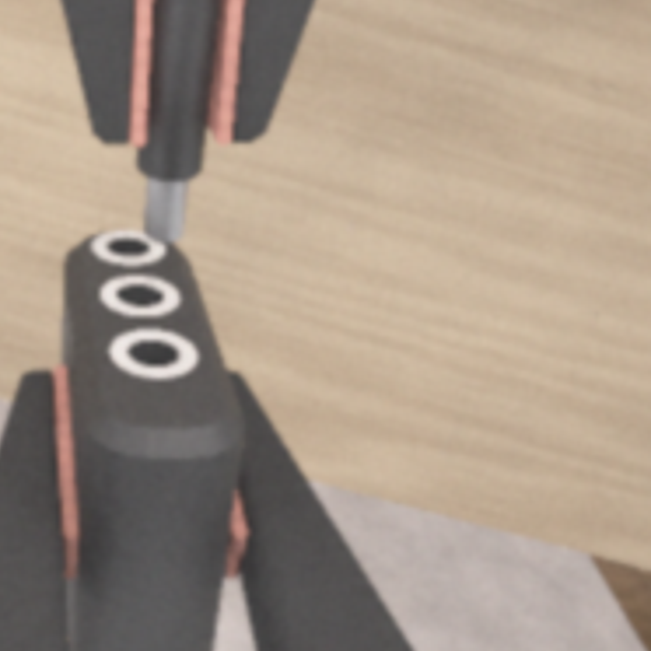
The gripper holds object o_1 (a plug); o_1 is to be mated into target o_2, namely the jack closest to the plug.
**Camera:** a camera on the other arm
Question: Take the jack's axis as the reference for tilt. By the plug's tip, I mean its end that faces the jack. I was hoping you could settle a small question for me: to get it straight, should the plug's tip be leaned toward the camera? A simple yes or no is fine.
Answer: Yes

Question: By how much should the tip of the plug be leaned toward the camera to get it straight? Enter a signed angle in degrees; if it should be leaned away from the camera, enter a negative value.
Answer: 8°

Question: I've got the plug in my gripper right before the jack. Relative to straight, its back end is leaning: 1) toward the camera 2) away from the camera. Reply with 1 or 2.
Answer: 1

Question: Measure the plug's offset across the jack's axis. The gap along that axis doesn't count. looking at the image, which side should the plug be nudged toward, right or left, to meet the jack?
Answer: left
